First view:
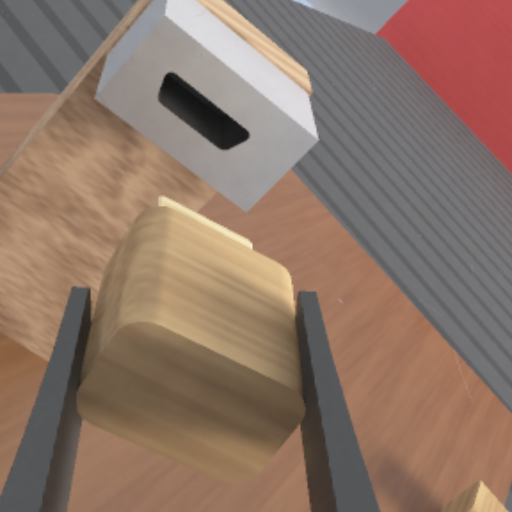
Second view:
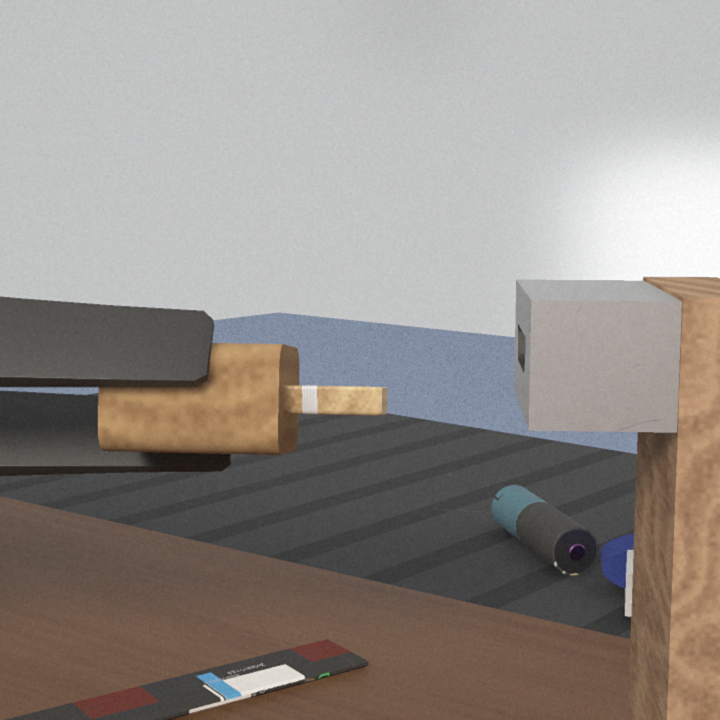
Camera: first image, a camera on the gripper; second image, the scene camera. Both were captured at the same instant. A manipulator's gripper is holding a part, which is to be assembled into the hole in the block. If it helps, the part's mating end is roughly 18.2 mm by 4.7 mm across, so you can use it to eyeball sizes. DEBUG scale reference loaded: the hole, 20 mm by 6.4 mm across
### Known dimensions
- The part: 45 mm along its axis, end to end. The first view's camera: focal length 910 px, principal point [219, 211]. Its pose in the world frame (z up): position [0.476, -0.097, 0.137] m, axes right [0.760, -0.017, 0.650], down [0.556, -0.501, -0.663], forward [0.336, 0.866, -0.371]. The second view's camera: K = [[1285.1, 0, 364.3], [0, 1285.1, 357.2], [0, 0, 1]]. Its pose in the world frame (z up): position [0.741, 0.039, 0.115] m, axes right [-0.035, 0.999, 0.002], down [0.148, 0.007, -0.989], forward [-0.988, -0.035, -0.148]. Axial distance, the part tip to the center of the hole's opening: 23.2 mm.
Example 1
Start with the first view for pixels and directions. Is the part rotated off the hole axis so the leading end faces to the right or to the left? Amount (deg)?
1 degree right
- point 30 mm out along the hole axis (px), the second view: [347, 346]
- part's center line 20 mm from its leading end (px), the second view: [267, 398]
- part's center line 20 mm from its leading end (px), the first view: [196, 293]
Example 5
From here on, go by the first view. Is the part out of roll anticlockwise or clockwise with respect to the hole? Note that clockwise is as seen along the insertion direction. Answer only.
anticlockwise
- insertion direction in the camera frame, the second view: [1.00, 0.01, -0.05]
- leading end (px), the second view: [384, 401]
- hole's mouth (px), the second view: [521, 348]
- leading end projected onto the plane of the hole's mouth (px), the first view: [202, 166]
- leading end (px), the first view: [200, 228]
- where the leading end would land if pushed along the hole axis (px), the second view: [523, 402]
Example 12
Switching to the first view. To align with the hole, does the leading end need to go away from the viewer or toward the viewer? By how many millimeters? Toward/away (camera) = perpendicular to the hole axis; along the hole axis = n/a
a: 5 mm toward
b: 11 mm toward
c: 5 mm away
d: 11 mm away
b
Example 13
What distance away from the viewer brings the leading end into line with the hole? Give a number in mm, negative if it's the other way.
-11
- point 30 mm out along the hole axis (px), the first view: [198, 190]
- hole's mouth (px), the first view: [201, 114]
